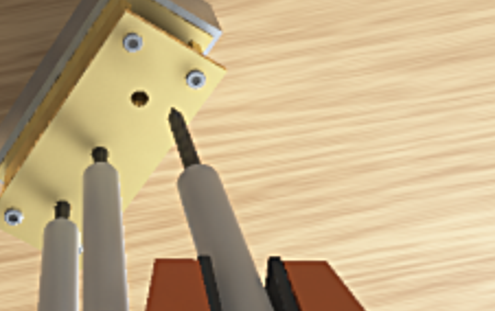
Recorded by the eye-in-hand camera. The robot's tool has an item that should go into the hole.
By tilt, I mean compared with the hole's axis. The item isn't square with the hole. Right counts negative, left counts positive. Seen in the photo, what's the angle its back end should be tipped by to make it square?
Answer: 3.2°

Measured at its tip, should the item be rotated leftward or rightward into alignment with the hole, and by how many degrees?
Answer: Rightward, 3.2°

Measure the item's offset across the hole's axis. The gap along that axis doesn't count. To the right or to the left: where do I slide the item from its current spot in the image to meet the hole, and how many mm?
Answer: To the left, 7 mm

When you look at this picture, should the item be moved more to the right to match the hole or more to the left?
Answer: left
